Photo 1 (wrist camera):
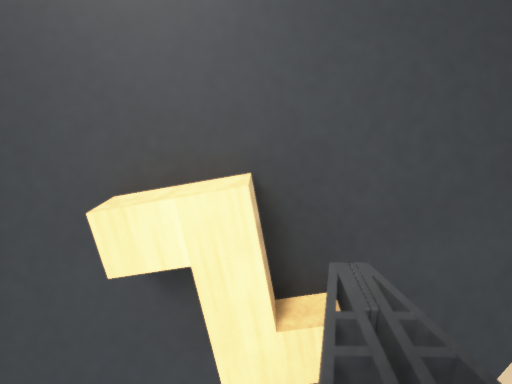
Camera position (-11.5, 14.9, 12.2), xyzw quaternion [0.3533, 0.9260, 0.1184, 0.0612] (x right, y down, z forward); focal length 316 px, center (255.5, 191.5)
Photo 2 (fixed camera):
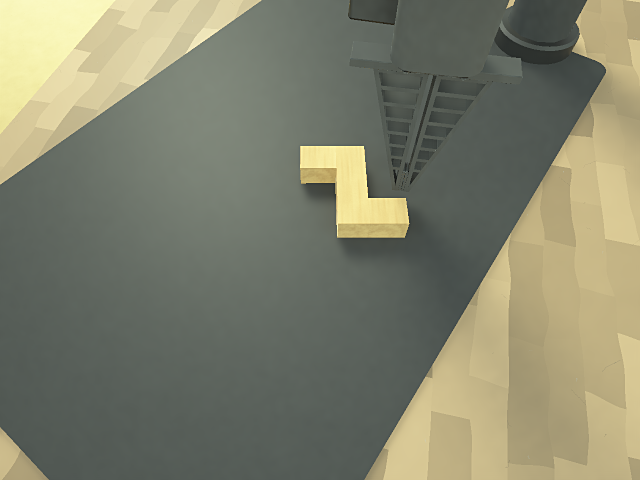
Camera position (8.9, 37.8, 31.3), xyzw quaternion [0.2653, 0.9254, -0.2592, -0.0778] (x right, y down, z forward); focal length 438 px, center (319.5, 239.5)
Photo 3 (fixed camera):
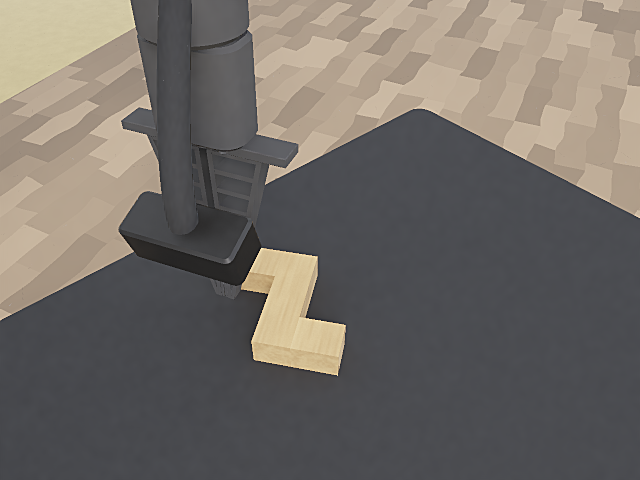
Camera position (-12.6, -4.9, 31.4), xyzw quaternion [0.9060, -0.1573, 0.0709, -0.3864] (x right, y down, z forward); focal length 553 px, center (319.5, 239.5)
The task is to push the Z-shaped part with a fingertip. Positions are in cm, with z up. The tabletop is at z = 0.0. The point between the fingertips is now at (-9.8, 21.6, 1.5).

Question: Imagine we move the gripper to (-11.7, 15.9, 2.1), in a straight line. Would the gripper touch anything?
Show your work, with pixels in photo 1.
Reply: Path of the gripper's tip: (347, 274) to (291, 126)
Height above the table: 1.5 cm to 2.1 cm
Nothing is in the way.
Answer: No.

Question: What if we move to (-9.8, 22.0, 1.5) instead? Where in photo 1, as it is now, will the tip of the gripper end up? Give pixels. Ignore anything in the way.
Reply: (354, 282)

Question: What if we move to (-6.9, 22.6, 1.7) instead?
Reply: (306, 336)
